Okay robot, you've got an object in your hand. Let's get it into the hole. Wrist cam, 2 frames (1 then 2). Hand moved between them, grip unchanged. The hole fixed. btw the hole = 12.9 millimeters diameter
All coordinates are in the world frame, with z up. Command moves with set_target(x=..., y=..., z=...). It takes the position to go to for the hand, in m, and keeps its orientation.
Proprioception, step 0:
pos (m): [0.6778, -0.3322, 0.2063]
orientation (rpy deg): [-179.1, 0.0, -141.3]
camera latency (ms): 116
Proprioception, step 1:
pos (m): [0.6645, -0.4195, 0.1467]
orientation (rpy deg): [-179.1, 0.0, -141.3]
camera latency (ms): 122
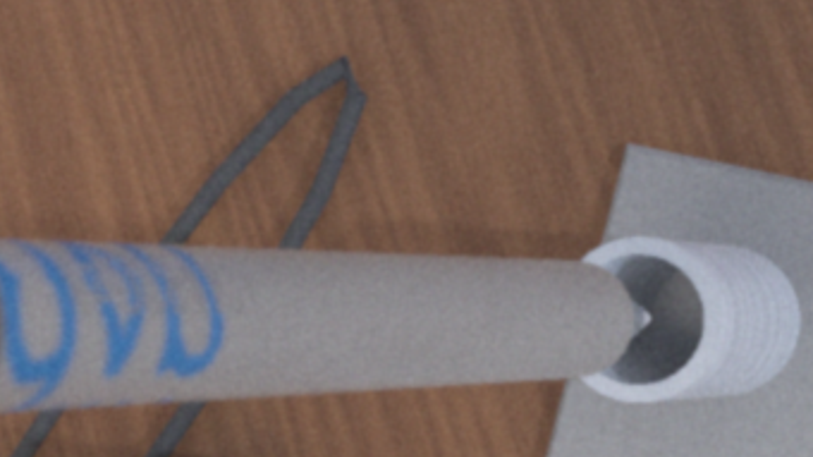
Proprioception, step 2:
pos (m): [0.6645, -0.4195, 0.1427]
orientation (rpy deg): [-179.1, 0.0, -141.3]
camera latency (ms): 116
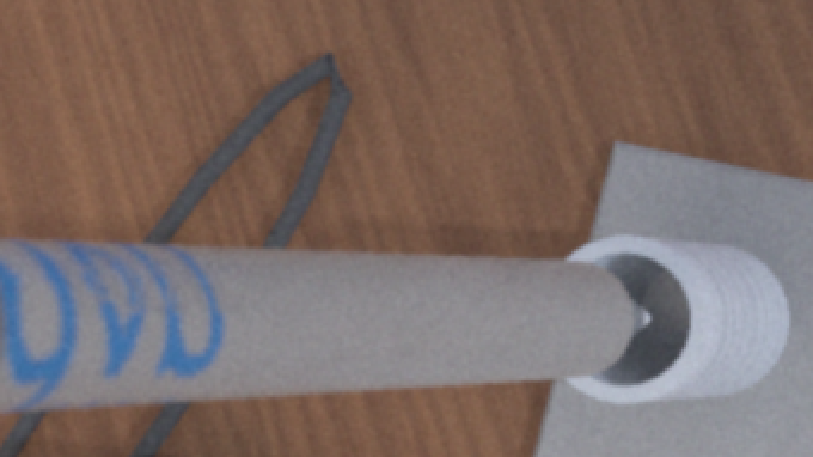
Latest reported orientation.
[-179.1, 0.0, -141.3]
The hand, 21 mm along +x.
set_target(x=0.6855, y=-0.4195, z=0.1427)
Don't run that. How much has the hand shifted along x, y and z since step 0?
[-0.0133, -0.0873, -0.0636]
